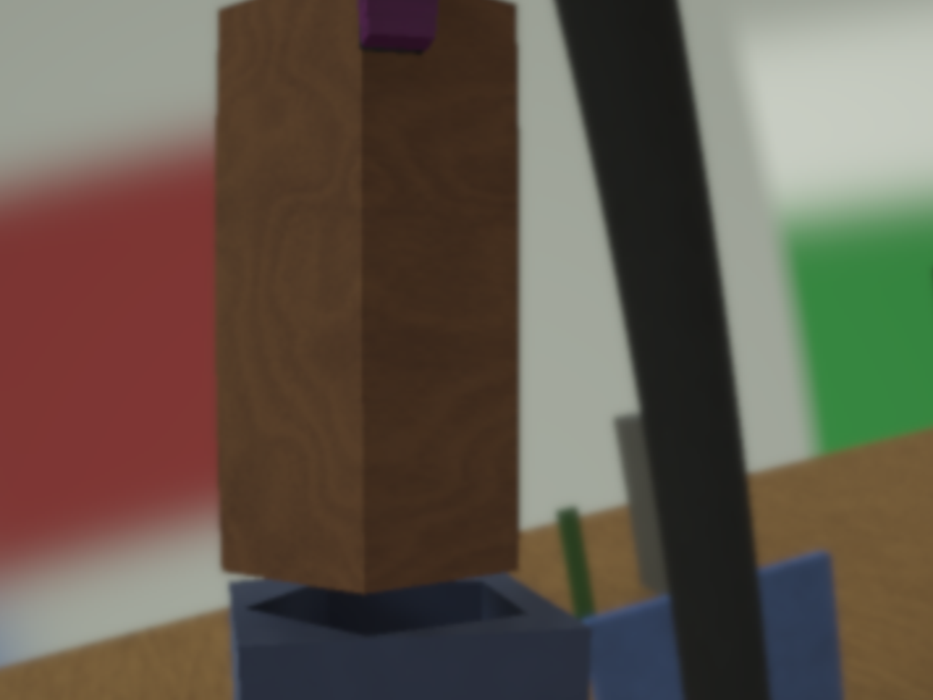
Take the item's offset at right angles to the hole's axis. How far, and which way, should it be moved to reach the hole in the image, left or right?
2.6 mm right
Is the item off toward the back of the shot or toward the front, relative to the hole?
Toward the front
